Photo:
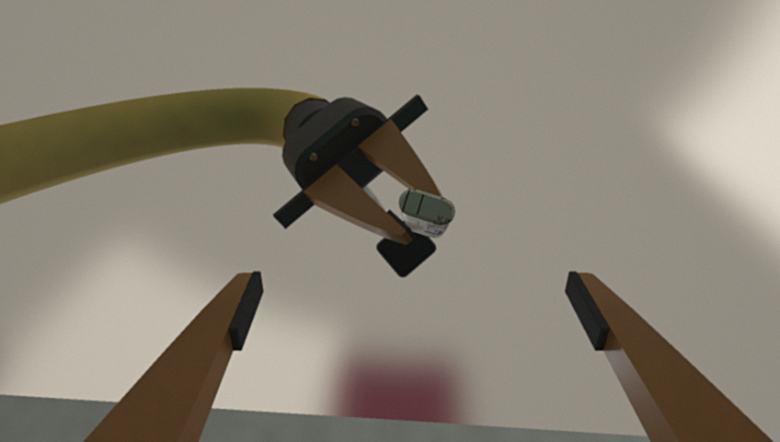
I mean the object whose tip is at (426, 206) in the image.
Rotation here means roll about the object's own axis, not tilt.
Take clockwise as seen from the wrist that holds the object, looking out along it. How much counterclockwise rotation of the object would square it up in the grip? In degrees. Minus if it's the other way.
32

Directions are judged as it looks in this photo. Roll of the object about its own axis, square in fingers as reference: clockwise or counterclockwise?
Counterclockwise

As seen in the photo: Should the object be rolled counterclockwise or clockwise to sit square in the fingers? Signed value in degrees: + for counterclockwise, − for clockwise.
-32

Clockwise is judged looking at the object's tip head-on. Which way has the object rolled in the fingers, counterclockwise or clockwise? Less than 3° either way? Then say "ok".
Counterclockwise
